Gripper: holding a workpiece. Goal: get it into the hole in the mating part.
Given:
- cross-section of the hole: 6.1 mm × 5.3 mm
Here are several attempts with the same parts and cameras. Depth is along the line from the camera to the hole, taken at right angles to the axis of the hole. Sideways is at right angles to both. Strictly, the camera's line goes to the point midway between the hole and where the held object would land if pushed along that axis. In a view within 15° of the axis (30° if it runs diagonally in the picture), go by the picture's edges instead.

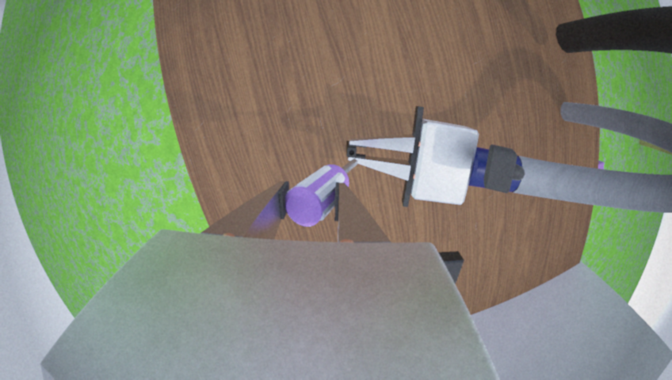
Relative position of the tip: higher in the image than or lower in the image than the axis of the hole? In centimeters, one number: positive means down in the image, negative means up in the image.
-0.31
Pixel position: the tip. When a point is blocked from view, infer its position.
(354, 161)
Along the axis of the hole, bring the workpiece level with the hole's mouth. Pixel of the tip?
(352, 149)
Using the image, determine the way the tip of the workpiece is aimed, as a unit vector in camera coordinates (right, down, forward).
[0.37, -0.36, 0.86]

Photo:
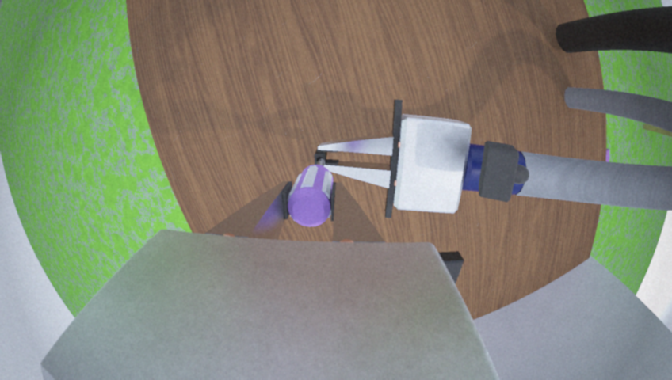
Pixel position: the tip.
(321, 161)
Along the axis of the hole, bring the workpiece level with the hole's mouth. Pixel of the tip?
(322, 159)
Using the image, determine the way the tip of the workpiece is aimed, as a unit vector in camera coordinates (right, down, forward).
[0.02, -0.37, 0.93]

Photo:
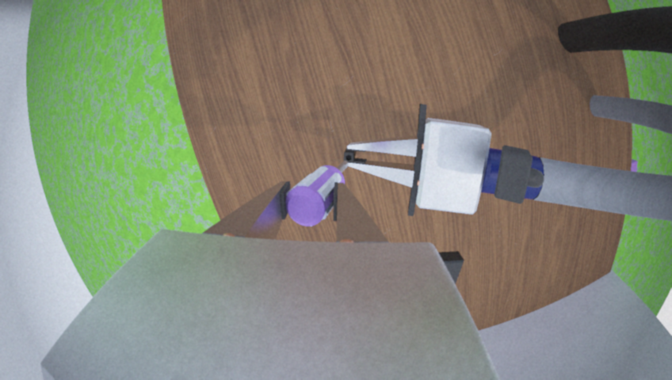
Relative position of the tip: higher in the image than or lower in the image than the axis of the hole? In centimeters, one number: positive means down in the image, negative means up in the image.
-0.14
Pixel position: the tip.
(345, 163)
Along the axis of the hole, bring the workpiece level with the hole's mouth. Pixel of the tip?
(348, 156)
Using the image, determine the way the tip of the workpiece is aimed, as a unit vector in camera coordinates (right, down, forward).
[0.27, -0.34, 0.90]

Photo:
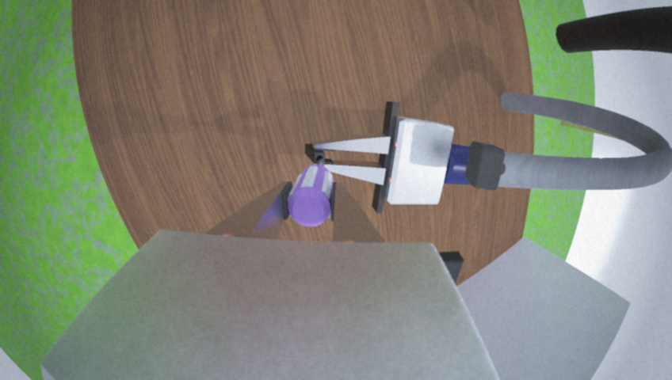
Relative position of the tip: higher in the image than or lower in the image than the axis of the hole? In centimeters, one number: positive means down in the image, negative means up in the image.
0.27
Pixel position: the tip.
(321, 161)
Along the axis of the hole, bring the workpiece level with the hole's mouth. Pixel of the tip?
(321, 161)
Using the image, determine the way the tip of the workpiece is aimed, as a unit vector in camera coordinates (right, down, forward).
[0.02, -0.37, 0.93]

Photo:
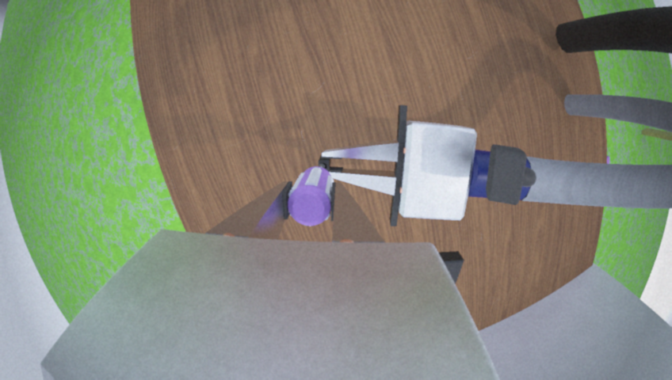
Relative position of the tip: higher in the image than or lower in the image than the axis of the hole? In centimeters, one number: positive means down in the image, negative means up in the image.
0.01
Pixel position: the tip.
(321, 166)
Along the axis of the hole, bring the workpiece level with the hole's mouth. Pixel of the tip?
(321, 166)
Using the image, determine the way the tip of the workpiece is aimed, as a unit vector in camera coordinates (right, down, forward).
[0.02, -0.31, 0.95]

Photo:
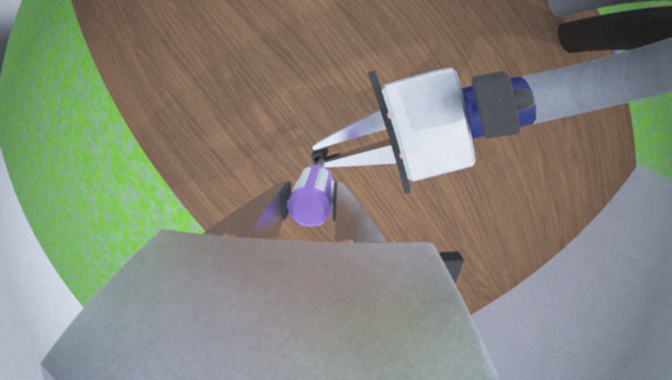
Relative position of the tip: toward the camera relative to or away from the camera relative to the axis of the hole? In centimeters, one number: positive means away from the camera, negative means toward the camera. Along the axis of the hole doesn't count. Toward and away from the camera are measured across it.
0.03
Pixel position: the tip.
(321, 161)
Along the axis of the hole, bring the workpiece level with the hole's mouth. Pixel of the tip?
(321, 161)
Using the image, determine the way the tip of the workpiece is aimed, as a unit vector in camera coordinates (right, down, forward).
[0.02, -0.37, 0.93]

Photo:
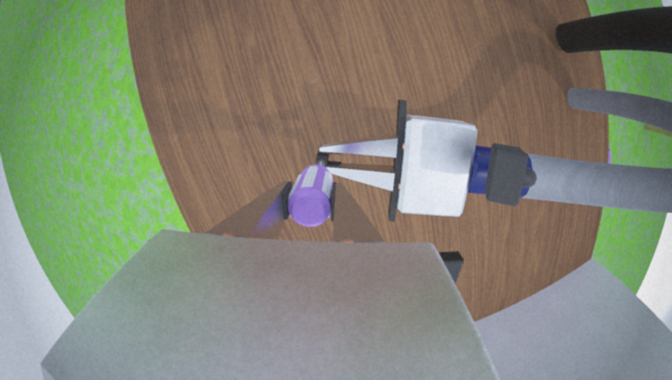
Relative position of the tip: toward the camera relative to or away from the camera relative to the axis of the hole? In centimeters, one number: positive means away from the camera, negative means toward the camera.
0.00
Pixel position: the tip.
(321, 161)
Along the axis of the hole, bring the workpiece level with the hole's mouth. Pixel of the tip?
(321, 161)
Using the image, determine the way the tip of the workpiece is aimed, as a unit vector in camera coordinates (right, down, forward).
[0.02, -0.37, 0.93]
